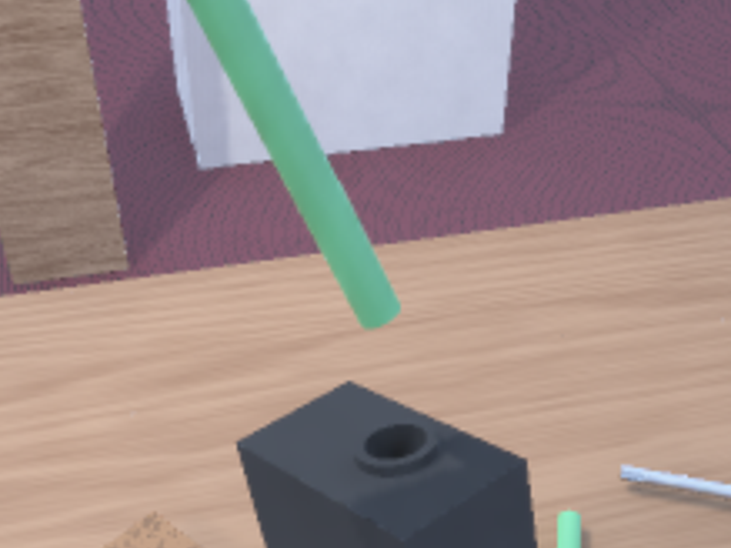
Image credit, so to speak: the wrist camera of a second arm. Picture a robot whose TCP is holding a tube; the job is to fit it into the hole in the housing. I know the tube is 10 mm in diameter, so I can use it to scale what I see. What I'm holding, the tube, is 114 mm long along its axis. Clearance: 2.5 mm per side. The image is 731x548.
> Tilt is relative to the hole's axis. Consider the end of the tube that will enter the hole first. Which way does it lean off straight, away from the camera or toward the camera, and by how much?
Away from the camera, 4°
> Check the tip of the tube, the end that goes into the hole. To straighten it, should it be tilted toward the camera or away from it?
Toward the camera
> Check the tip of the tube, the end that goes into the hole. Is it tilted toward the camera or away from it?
Away from it
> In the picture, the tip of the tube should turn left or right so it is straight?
left
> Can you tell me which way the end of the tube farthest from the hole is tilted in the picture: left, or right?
Left
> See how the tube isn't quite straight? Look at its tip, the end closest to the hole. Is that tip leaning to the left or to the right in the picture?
Right
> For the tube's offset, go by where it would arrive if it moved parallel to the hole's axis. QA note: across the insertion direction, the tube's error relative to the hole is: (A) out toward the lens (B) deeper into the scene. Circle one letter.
B
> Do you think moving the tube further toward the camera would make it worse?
No
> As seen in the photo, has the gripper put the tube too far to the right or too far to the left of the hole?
It has put it too far to the right.
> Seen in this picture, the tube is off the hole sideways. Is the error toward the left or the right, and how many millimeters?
Toward the right, 2.1 mm
